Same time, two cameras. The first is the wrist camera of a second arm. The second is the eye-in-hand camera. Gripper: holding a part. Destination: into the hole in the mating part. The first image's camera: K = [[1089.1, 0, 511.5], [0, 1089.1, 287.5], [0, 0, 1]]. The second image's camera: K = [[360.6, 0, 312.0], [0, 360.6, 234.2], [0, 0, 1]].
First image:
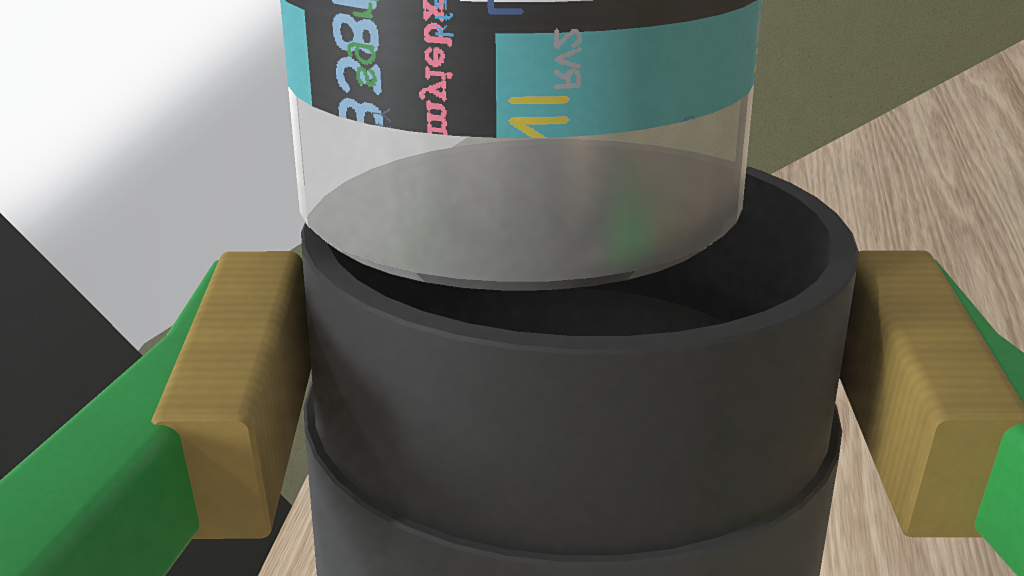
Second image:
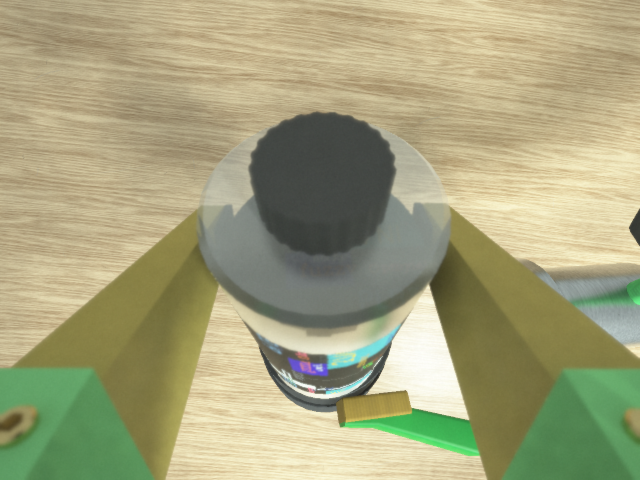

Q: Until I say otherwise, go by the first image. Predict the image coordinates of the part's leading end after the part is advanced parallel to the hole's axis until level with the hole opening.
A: [520, 216]
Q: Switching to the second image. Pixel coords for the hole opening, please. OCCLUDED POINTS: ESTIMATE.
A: [324, 324]
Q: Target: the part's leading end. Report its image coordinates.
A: [323, 337]
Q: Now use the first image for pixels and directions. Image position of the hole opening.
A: [576, 220]
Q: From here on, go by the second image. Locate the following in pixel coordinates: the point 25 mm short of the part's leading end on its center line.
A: [323, 323]
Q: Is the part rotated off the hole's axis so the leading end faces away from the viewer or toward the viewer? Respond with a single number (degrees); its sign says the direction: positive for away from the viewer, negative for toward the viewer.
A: 1
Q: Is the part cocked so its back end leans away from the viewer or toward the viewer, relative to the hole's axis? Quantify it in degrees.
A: 1 deg toward
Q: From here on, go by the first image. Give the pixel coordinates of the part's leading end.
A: [520, 204]
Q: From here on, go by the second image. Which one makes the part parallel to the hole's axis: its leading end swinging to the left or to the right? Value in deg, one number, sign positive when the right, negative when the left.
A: 0
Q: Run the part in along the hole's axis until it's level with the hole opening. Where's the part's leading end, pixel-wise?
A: [323, 338]
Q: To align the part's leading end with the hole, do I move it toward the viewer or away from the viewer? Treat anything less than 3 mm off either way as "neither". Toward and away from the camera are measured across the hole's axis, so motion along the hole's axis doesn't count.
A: Away
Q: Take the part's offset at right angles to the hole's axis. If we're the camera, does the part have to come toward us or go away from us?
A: away from us
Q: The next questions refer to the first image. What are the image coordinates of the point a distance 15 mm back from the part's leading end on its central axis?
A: [520, 91]
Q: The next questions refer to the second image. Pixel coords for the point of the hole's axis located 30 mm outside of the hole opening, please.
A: [324, 304]
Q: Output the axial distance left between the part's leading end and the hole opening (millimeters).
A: 2
